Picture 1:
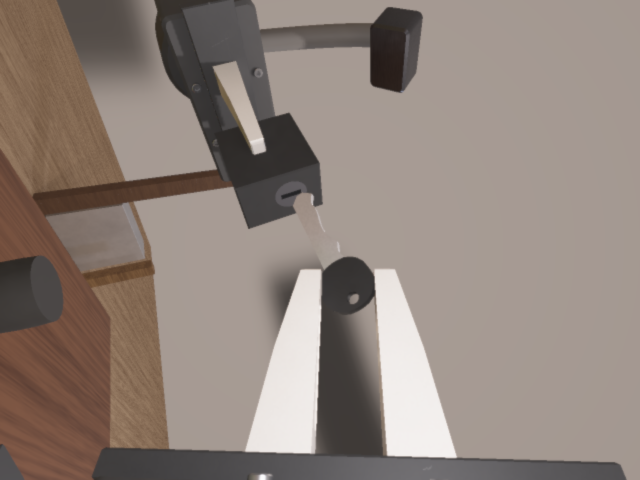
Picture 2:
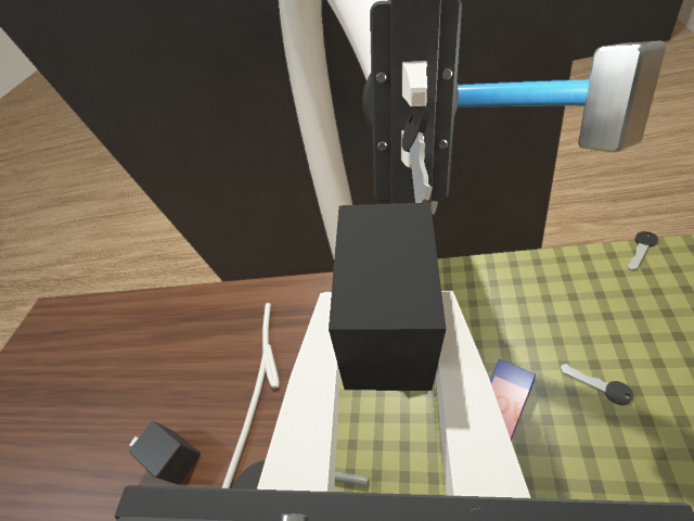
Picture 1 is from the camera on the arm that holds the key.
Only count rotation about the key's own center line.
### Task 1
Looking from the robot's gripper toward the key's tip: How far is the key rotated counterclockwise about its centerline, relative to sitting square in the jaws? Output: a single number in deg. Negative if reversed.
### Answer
22

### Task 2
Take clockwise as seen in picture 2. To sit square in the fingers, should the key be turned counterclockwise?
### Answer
Yes

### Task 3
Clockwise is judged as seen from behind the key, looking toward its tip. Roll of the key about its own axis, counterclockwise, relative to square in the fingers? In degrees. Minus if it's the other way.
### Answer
22
